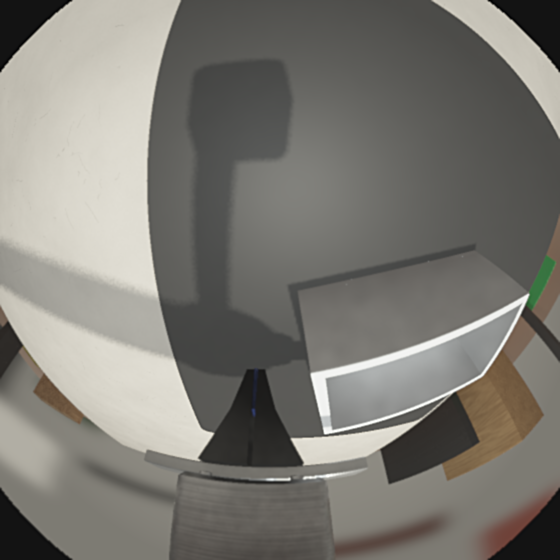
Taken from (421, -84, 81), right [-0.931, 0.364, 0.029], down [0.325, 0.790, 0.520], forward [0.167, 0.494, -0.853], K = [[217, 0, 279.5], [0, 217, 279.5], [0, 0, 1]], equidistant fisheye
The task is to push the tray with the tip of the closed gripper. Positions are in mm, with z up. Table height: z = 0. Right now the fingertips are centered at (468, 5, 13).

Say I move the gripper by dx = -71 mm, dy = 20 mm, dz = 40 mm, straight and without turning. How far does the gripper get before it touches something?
About 24 mm
